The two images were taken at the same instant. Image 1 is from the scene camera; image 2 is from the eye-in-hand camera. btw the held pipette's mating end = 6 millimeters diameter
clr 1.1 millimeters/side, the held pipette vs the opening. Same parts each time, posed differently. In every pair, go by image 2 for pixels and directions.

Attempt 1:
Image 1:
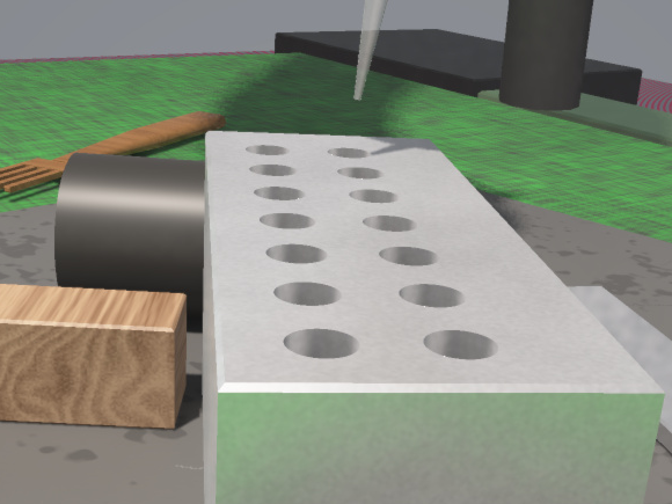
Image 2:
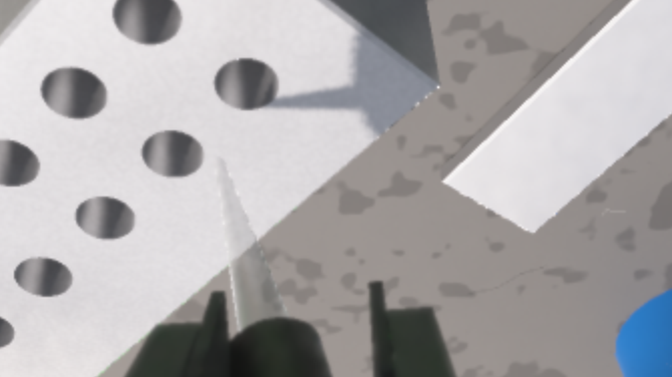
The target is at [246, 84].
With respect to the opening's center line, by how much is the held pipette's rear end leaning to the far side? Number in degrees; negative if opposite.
-2
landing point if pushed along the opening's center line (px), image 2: [223, 107]

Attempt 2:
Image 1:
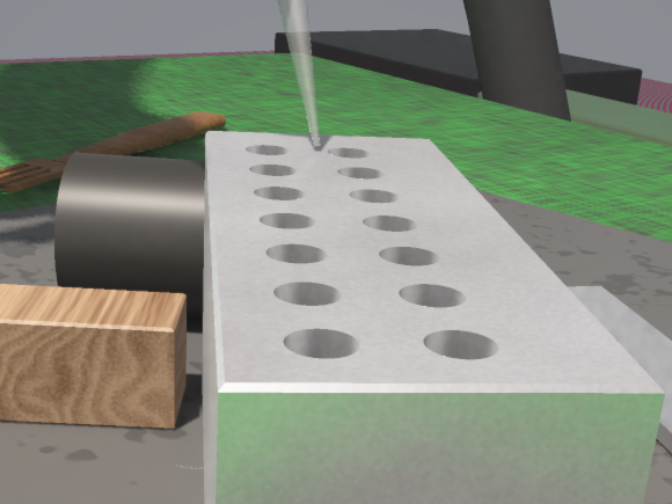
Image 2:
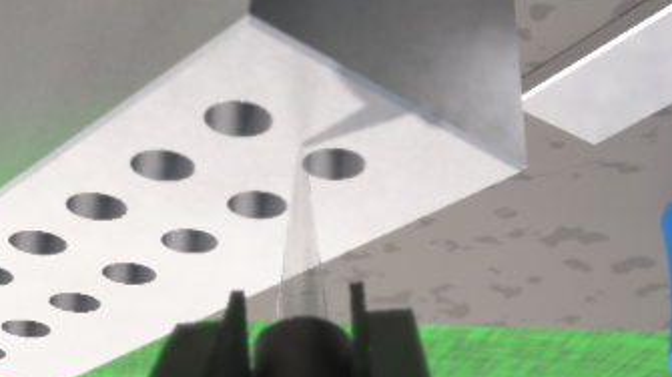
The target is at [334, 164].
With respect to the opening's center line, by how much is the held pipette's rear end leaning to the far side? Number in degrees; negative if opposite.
-20
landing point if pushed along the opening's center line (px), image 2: [300, 145]

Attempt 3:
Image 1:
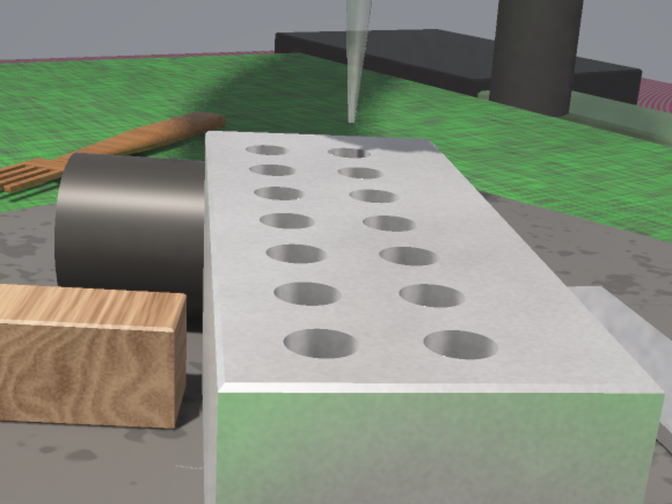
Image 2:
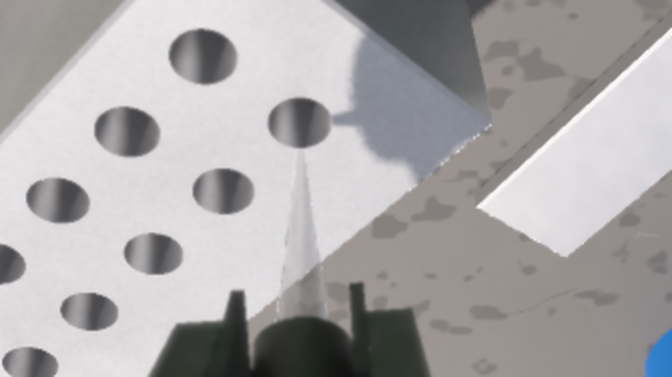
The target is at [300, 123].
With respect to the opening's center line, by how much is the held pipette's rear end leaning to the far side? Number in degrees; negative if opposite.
0
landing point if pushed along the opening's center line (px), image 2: [300, 123]

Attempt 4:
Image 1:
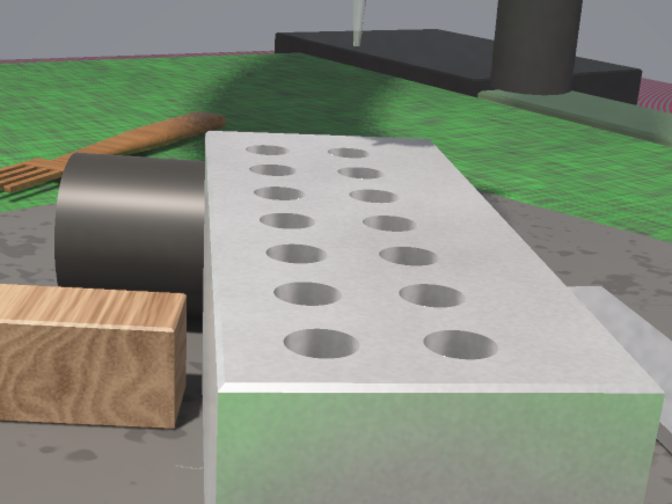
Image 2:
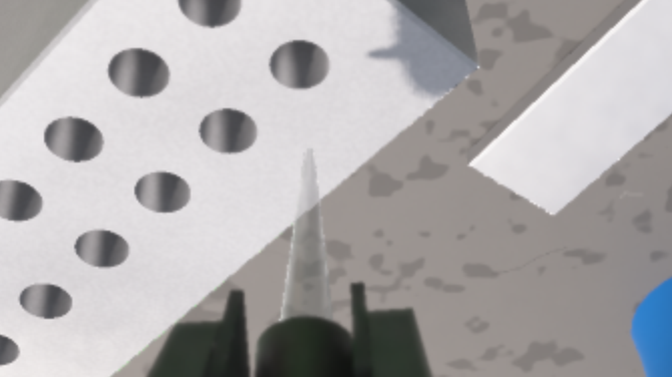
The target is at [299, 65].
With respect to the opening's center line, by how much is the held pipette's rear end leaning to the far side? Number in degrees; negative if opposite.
0
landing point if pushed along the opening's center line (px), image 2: [307, 60]

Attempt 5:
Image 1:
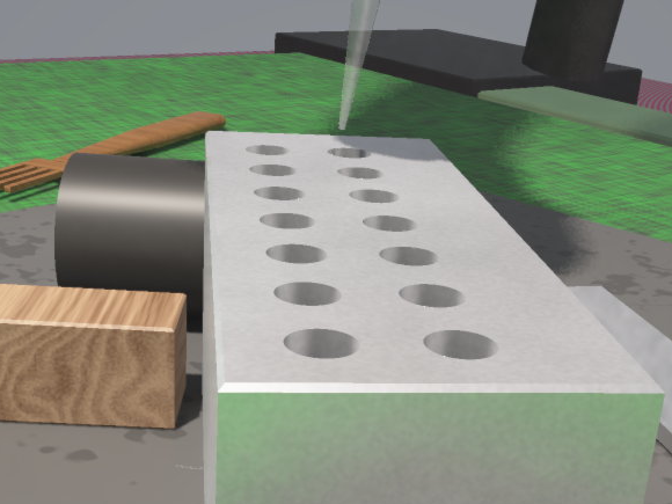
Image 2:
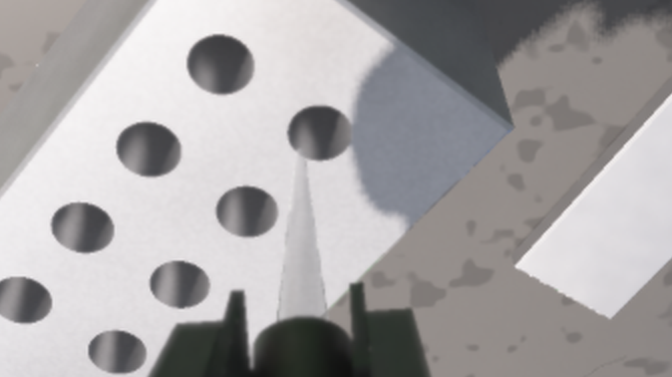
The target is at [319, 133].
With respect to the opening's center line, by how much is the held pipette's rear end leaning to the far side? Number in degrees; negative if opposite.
+9
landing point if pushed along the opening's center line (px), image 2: [300, 132]

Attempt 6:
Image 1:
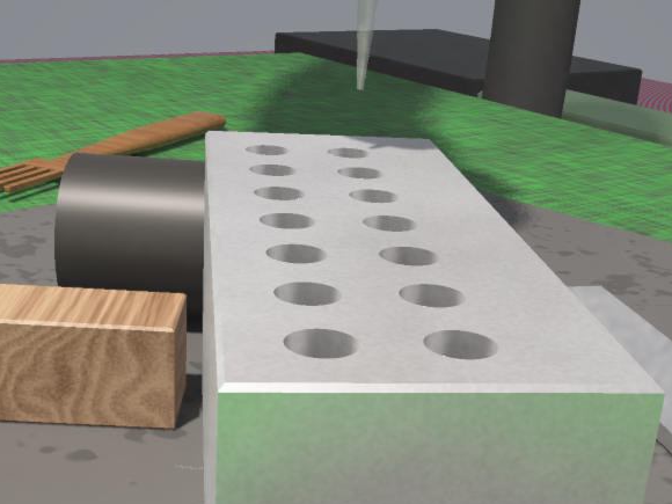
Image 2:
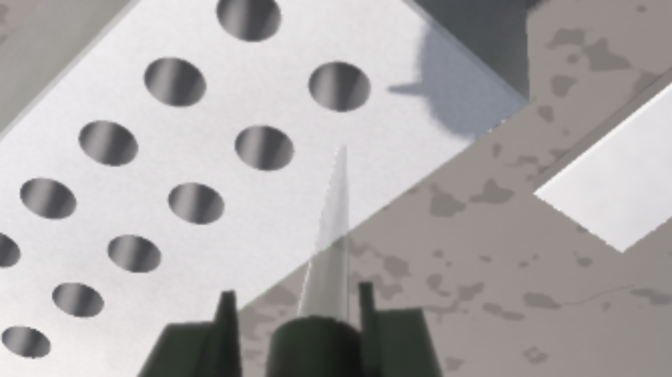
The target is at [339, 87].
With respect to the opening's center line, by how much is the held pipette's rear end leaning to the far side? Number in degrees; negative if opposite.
0
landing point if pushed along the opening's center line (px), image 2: [351, 89]
